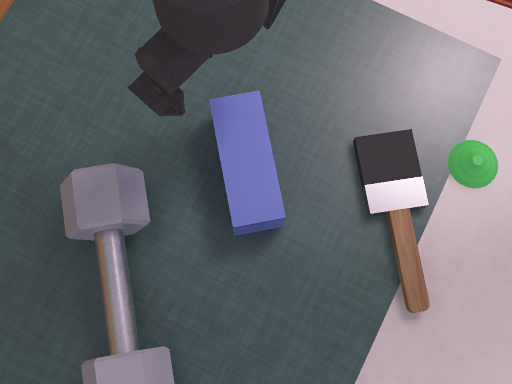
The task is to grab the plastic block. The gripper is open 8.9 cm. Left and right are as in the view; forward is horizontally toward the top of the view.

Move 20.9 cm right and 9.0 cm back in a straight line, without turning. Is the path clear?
Yes.
